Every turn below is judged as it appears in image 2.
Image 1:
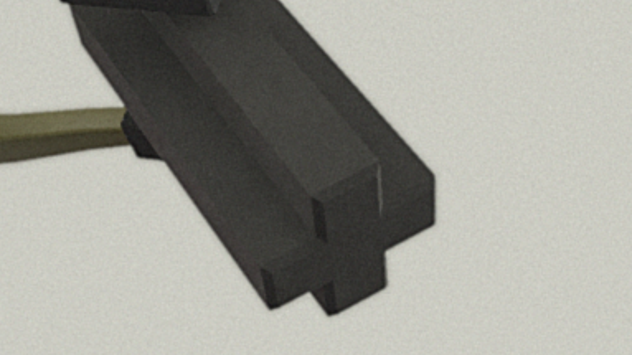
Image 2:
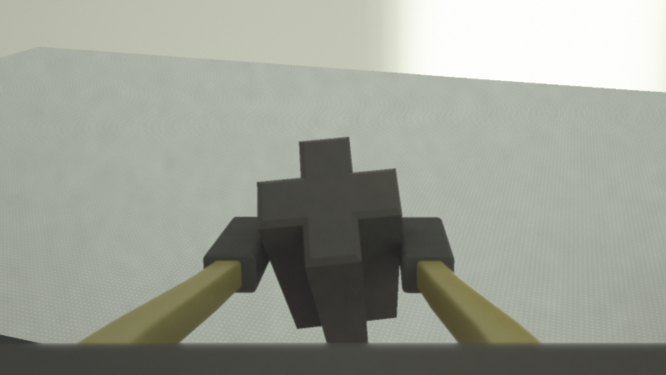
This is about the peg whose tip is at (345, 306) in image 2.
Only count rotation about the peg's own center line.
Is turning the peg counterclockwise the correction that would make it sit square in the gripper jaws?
no

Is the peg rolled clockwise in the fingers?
no
